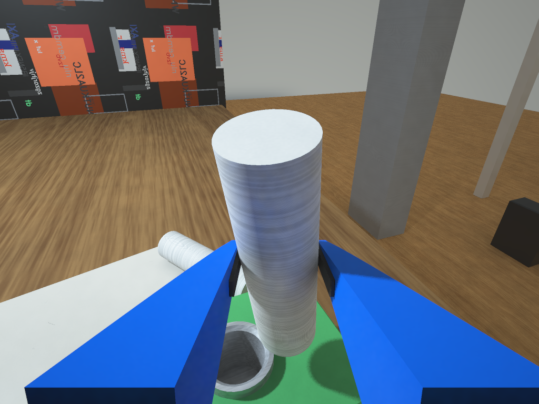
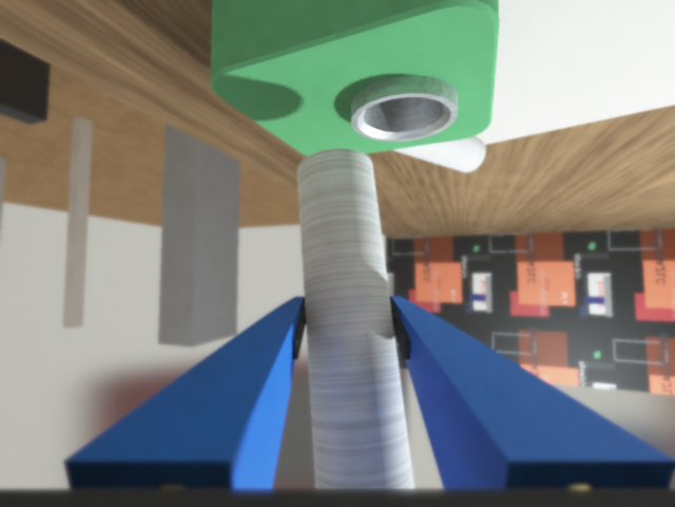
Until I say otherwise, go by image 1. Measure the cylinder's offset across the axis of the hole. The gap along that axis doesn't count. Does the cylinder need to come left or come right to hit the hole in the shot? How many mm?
Left, 22 mm

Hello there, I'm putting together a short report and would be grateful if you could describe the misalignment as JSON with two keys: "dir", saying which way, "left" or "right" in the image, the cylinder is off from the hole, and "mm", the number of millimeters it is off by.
{"dir": "right", "mm": 22}

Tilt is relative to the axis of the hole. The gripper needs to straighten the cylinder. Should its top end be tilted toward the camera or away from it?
away

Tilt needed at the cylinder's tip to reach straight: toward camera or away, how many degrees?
Toward, 12°

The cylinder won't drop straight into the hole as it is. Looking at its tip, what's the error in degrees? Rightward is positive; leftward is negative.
+5°

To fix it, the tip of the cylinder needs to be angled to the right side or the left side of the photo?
It needs to be angled to the left side.
